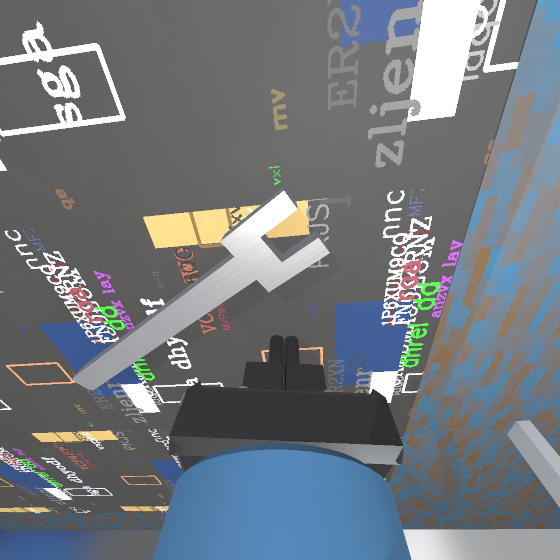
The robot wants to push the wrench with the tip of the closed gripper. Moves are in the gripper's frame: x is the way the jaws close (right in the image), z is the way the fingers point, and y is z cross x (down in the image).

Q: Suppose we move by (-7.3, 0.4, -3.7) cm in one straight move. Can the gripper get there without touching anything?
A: Yes

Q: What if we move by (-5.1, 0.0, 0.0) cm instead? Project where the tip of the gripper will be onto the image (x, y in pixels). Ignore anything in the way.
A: (201, 337)

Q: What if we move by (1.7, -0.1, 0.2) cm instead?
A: (311, 339)

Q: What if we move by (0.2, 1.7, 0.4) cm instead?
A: (286, 356)
